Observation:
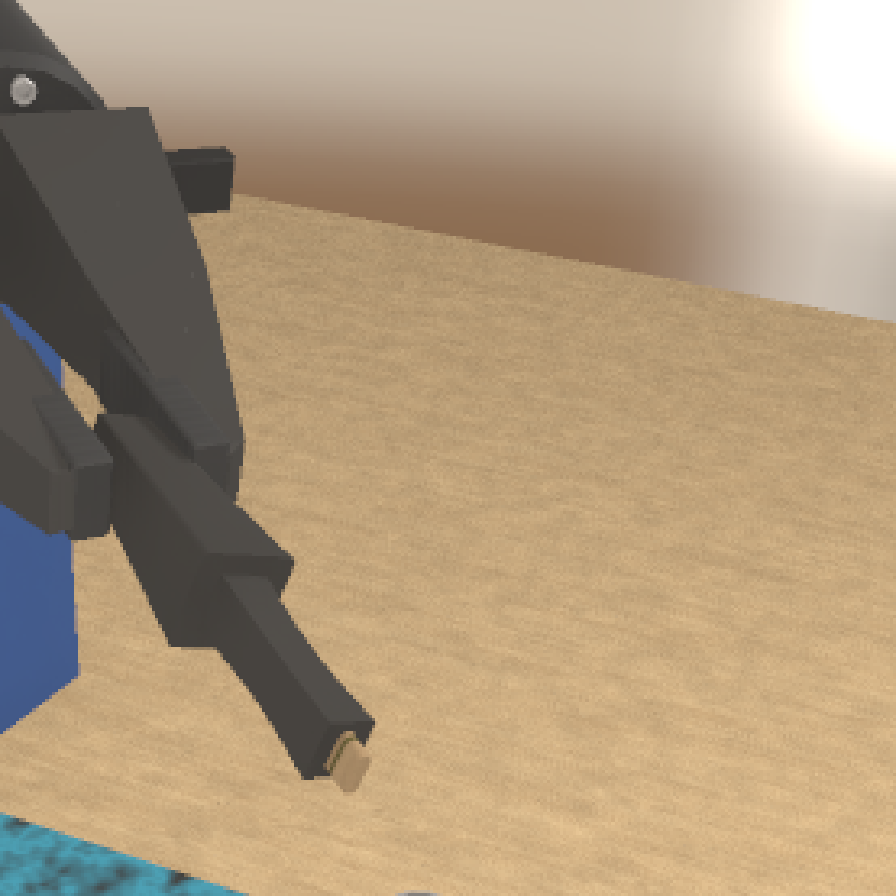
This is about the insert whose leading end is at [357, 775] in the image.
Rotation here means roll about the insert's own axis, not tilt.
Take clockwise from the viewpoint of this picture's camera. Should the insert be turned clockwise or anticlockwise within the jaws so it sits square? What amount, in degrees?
anticlockwise, 15°
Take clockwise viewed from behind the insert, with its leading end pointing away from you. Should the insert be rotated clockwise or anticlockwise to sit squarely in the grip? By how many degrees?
clockwise, 15°
